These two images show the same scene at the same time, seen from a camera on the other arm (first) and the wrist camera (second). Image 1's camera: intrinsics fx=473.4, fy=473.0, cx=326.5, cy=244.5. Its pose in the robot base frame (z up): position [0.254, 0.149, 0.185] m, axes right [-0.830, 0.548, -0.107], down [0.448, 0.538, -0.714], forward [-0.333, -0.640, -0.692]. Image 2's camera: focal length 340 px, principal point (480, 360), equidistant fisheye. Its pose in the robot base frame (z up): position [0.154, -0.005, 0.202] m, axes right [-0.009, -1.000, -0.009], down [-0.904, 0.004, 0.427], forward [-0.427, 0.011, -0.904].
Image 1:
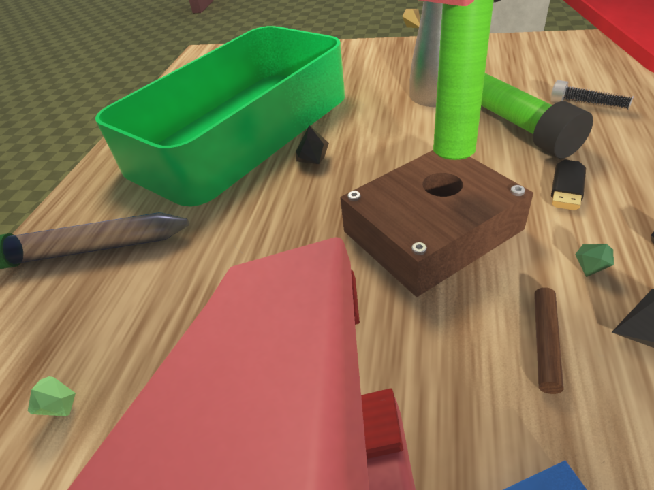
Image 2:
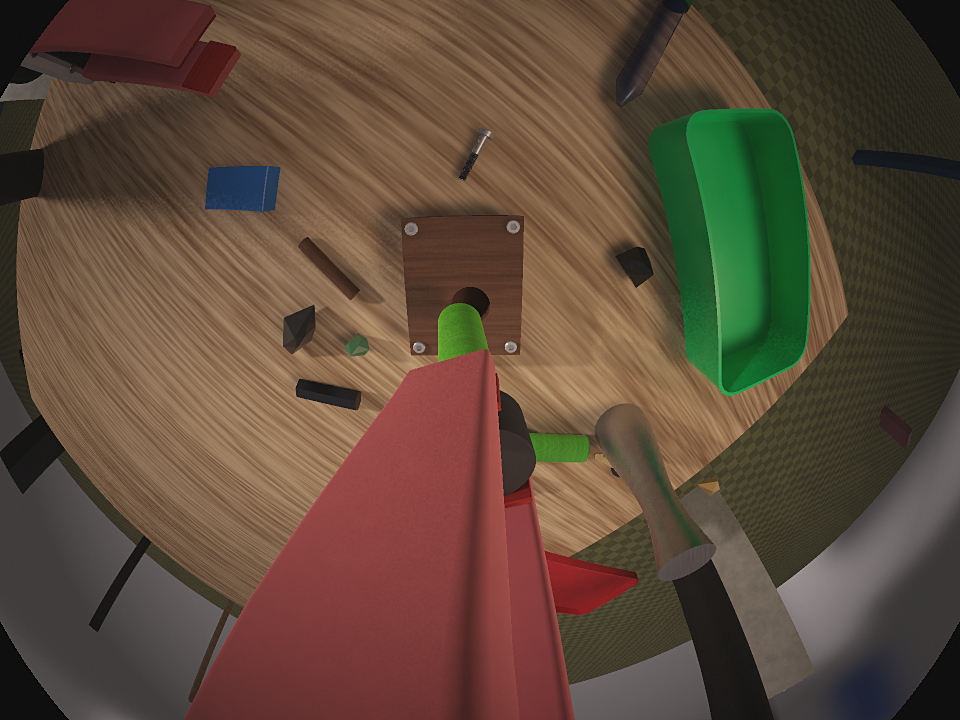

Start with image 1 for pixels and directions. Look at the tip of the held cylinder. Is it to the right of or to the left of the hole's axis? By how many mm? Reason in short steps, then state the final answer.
Tip at (453, 152), hole at (442, 184)
Gap along the axis ≈ 21.8 mm
Pushed straight in, it lands at (450, 187)
Its miss has a component of 8.3 px to the right
Scale that way ≈ 1.92 px/mm
Offset = 8.3 / 1.92 = 4.3 mm
Answer: right, 4.3 mm
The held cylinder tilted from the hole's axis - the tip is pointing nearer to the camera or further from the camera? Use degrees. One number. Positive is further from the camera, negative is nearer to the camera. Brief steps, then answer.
If it were straight, the held cylinder would be seen about 57° from end-on
It's seen about 66° from end-on
Its back end leans 66 - 57 = 9° further from the camera, so its tip points nearer to the camera
Answer: -9
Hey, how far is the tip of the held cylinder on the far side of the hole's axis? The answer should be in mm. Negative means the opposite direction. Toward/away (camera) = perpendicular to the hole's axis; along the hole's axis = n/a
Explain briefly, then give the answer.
Image 1: tip at (453, 152), hole at (442, 184)
Image 2: tip at (459, 321), hole at (470, 305)
Let g be the gap along the axis, d the offset away from image 1's camera, and s the offset to the right in image 1
s ≈ 4.3 mm
In image 1 it looks 16.1 mm out along the axis: 0.8 g + 0.6 d - 0.01 s = 16.1
In image 2 it looks -4.4 mm across the axis (right is positive): 0.78 d - 0.62 s = -4.4
Solving: g = 21.8 mm, d = -2.2 mm
Answer: -2.2
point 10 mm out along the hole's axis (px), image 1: (443, 169)
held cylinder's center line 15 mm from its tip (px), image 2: (461, 336)
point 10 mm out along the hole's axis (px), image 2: (469, 311)
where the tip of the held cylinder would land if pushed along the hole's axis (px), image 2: (461, 308)
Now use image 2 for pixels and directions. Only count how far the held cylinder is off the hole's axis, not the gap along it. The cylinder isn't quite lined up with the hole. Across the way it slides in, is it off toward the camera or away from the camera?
away
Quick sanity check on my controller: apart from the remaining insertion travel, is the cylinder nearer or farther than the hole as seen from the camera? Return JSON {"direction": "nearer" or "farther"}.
{"direction": "farther"}
